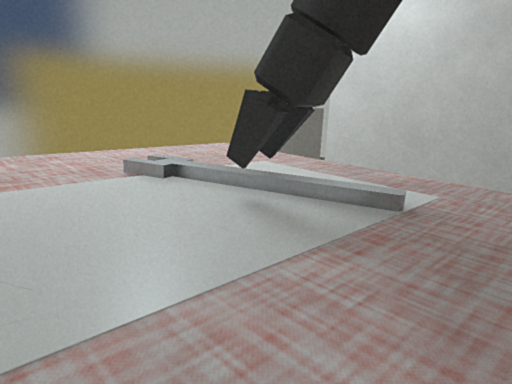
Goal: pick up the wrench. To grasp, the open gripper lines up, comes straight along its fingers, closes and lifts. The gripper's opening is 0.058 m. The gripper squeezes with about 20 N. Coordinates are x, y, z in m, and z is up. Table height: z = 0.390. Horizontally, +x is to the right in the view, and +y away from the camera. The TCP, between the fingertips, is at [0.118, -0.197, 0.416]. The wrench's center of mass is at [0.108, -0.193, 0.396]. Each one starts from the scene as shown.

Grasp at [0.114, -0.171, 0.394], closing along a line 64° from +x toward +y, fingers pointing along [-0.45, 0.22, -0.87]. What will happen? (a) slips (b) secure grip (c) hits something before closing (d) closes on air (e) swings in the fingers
c

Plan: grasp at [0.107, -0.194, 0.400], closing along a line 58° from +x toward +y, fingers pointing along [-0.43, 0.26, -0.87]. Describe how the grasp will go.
It's held firmly, and lifts cleanly.

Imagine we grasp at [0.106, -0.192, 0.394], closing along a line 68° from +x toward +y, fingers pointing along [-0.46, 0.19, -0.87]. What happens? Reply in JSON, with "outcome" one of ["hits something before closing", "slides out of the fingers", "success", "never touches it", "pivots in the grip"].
{"outcome": "hits something before closing"}

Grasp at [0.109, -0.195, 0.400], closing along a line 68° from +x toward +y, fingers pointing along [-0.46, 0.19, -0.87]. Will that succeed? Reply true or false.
true

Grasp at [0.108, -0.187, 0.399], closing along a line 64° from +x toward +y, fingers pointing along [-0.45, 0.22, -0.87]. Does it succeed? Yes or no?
Yes

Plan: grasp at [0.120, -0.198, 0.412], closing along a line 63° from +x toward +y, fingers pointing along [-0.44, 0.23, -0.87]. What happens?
The fingers miss it, and close on air.

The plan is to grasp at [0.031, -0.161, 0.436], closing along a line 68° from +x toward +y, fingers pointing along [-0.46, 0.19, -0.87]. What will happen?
The fingers miss it, and close on air.

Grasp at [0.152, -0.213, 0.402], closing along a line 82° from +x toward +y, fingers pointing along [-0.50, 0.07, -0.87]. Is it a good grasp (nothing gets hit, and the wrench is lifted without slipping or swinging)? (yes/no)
no

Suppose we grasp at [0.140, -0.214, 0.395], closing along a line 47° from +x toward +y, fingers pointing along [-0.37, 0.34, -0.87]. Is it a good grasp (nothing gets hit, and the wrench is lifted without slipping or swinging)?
No.

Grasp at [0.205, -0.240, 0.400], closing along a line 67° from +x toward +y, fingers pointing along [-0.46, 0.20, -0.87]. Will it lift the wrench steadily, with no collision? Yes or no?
No
